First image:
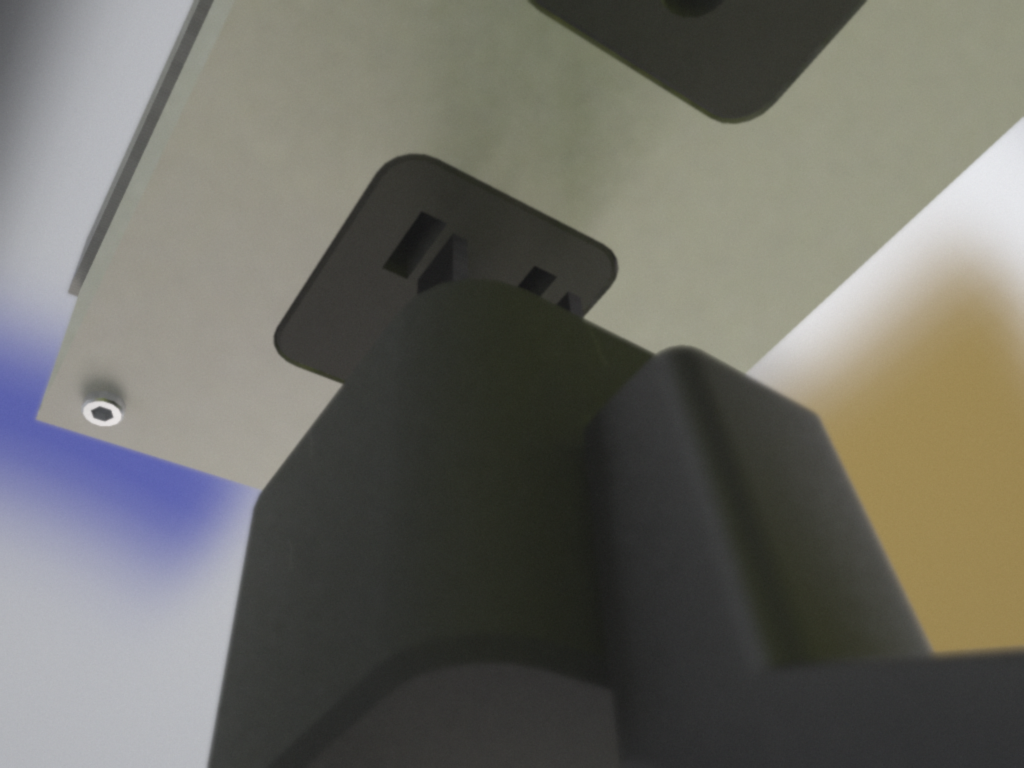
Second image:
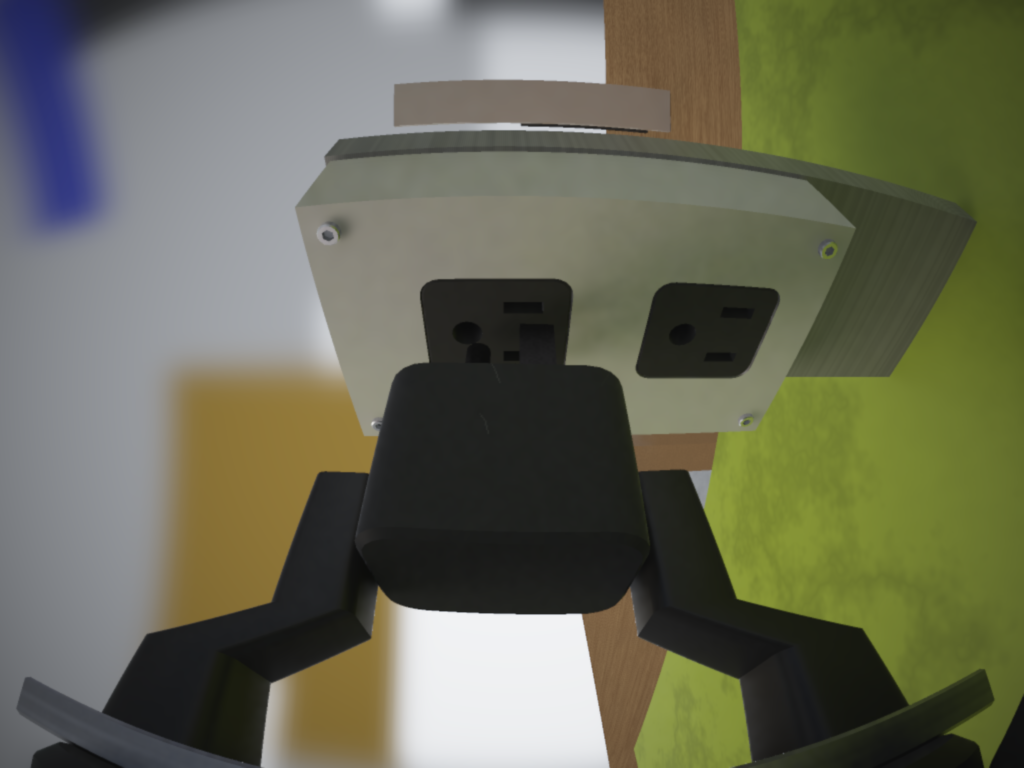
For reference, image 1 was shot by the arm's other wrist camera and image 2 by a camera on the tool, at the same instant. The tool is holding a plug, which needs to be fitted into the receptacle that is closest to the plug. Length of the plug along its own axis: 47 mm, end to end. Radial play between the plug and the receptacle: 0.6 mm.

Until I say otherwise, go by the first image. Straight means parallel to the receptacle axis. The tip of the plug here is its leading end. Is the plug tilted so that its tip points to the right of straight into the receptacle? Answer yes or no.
yes
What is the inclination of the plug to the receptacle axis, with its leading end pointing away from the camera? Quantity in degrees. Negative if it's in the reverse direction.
-0.3
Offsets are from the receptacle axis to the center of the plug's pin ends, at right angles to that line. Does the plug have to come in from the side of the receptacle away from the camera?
No
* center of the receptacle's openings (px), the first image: [443, 307]
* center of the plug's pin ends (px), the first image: [471, 321]
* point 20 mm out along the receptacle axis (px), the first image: [453, 457]
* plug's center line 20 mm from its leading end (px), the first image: [474, 481]
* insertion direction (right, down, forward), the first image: [-0.09, -0.70, 0.71]
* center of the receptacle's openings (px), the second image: [496, 333]
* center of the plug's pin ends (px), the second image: [508, 350]
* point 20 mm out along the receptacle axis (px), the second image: [496, 410]
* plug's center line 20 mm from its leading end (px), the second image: [506, 429]
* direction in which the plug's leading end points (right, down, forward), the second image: [0.02, -0.71, 0.71]
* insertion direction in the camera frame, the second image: [-0.02, -0.73, 0.68]
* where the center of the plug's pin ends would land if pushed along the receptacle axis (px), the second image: [508, 338]
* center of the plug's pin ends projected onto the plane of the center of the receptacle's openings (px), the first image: [468, 297]
